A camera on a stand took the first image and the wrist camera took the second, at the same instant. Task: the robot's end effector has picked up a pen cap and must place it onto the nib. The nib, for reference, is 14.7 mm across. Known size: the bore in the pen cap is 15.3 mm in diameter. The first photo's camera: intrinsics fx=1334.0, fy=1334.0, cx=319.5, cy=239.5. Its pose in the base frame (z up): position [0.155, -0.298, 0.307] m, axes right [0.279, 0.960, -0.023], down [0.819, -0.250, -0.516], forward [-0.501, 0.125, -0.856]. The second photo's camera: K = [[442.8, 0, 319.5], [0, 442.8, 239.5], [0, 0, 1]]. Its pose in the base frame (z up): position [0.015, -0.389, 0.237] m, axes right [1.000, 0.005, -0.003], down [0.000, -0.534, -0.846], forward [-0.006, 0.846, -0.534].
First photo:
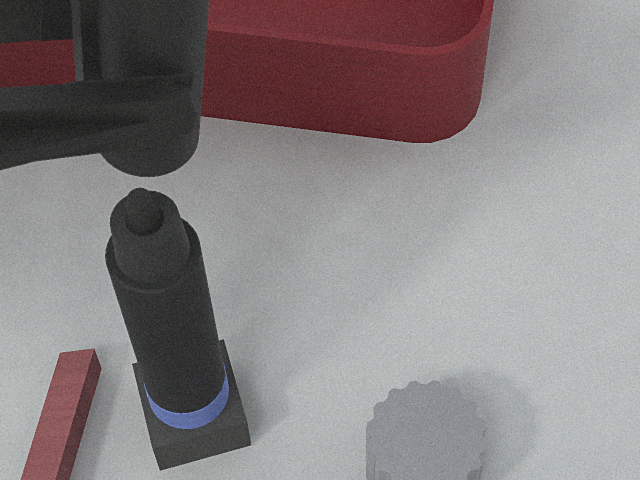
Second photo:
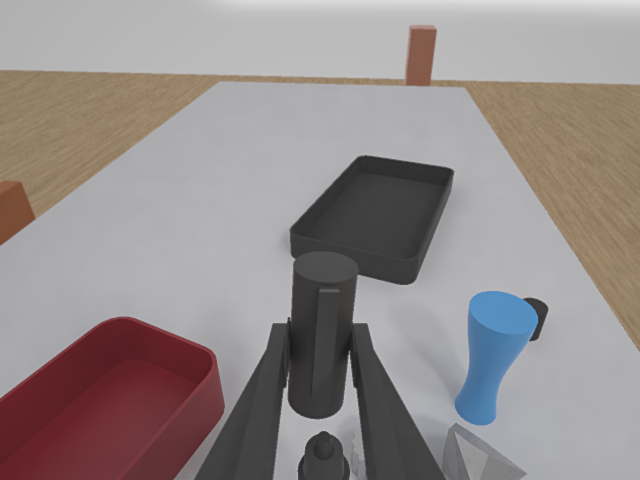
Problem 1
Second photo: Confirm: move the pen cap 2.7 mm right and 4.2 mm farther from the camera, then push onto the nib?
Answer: Not yet. That move goes the wrong way. Tilt the pen cap's top 4° left and 7° closer to the camera, pivoting on its leading end. Shift the pen cap 2.7 mm right and 4.2 mm closer to the camera. Then push it straight on.

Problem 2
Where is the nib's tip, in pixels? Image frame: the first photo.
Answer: [139, 197]

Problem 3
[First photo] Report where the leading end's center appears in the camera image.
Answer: [147, 134]

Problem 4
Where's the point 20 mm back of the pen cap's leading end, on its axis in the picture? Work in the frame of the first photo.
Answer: [147, 65]

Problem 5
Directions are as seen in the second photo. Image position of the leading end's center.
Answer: [315, 397]

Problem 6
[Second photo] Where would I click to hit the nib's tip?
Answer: [323, 436]

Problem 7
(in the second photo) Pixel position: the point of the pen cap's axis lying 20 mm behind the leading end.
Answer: [319, 348]

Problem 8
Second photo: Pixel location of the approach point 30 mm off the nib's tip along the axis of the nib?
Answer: [324, 376]

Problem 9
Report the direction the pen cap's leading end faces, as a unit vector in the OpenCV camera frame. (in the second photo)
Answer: [-0.06, 0.91, 0.42]

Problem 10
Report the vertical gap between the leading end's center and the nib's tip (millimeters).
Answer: 14.8

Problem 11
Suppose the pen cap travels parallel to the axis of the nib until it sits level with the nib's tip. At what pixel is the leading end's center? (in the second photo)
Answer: [315, 425]

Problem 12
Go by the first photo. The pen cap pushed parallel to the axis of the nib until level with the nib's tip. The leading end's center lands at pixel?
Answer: [157, 180]

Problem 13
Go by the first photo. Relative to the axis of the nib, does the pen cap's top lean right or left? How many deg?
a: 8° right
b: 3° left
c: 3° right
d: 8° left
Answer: a

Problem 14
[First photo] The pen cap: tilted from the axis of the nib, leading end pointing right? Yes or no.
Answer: no
